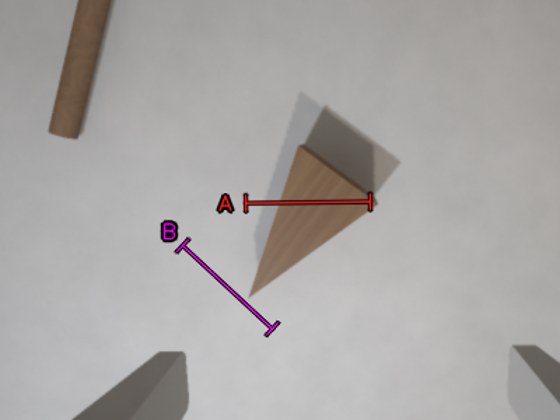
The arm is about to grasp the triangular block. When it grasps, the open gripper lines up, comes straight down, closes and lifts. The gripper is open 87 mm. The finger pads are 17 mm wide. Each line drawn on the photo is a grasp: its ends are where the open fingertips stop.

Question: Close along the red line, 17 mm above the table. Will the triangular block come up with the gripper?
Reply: No.
